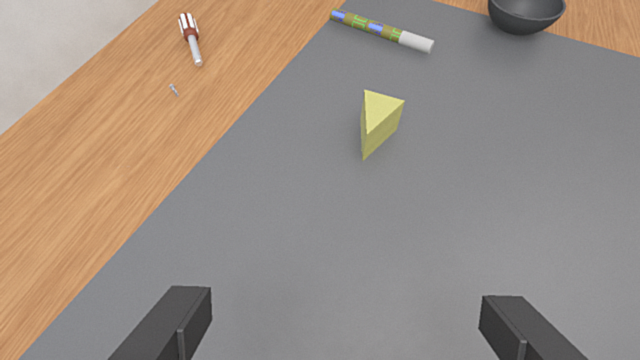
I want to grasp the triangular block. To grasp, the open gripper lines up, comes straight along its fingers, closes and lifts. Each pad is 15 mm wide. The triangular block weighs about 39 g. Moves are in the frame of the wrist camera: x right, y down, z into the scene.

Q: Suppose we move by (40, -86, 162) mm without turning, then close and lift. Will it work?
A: No

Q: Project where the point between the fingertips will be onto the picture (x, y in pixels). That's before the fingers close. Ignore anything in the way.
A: (378, 140)

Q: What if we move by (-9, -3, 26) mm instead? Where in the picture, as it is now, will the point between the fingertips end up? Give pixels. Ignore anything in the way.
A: (322, 280)

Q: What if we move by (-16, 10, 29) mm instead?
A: (307, 305)

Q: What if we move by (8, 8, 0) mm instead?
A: (364, 327)

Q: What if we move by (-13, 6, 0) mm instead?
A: (312, 323)

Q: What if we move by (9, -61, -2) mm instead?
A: (369, 157)

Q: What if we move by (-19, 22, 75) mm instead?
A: (305, 298)

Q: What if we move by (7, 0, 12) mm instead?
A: (359, 297)
